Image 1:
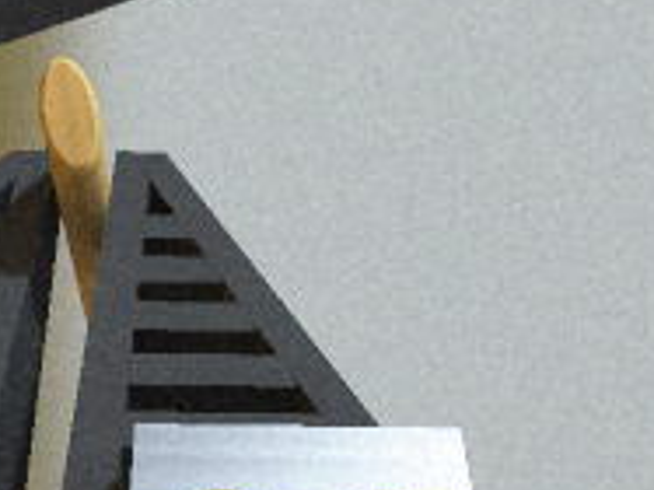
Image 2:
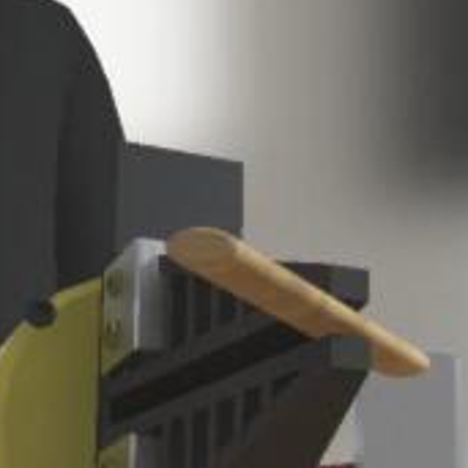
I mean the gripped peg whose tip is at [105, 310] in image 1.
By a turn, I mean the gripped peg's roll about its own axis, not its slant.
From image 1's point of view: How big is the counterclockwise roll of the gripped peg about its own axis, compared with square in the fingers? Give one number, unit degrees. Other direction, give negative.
13
